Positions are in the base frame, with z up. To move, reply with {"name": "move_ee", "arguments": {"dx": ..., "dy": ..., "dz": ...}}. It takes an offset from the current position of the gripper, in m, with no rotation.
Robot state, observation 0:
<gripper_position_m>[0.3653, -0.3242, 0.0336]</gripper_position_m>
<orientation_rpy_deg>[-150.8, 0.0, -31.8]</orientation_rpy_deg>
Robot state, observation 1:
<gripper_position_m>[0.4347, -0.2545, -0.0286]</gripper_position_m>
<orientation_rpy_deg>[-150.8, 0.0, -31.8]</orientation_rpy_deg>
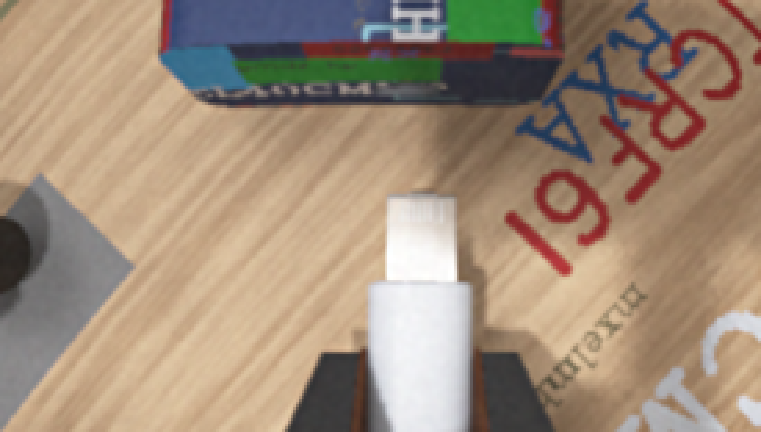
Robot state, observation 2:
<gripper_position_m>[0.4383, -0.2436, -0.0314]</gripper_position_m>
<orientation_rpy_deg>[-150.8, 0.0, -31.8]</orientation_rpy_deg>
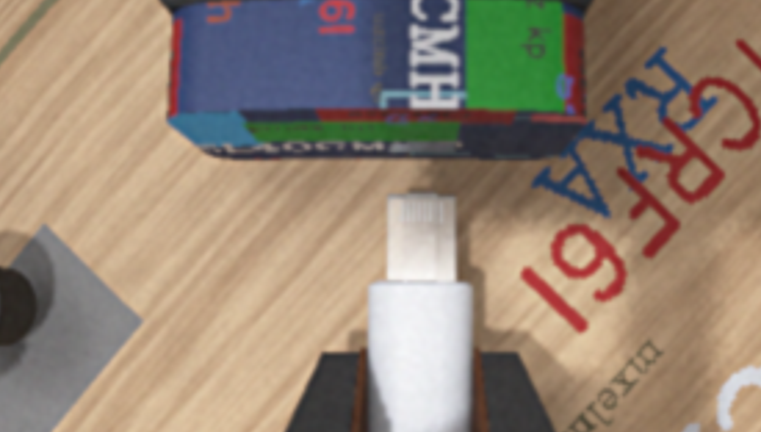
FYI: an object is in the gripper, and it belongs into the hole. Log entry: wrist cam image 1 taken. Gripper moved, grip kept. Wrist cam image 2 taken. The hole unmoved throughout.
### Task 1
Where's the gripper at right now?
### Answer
[0.4383, -0.2436, -0.0314]

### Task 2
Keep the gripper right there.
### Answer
{"name": "move_ee", "arguments": {"dx": 0.0000, "dy": 0.0000, "dz": 0.0000}}
